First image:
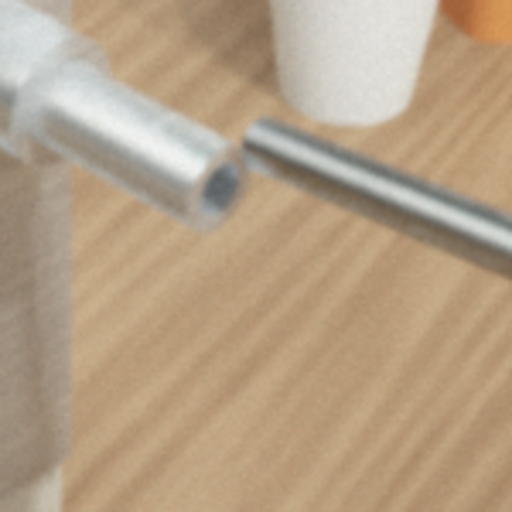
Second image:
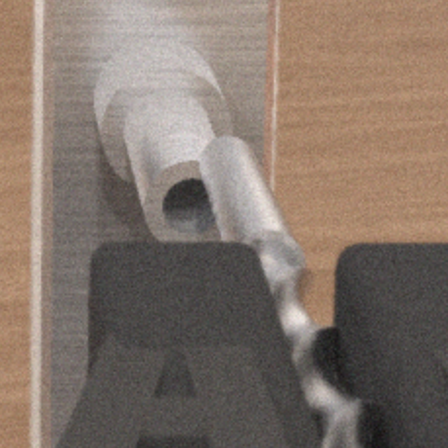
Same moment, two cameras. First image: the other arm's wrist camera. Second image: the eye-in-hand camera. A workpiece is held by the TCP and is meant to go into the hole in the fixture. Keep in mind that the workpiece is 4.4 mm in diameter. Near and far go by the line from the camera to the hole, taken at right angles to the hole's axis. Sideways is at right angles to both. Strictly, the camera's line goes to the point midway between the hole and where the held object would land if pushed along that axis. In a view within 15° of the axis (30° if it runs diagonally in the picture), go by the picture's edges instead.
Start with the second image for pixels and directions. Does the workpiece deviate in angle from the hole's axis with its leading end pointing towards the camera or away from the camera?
away

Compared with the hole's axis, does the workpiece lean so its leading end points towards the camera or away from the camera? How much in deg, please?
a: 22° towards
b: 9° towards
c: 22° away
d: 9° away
d

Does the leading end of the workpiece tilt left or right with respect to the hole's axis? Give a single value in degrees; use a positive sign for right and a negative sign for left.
0

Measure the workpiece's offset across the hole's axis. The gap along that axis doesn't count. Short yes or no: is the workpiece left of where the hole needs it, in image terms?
No

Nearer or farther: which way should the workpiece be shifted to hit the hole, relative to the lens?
Farther

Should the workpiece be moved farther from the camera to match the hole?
Yes
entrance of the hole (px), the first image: (219, 189)
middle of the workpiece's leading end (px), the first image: (257, 141)
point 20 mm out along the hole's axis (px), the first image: (427, 303)
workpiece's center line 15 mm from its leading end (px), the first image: (406, 203)
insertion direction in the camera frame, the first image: [-0.72, -0.37, 0.58]
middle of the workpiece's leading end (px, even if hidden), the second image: (227, 163)
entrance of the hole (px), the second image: (191, 206)
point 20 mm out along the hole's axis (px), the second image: (229, 320)
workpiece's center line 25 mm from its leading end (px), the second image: (262, 248)
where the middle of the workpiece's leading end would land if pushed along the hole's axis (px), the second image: (224, 156)
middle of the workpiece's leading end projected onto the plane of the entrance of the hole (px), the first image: (242, 133)
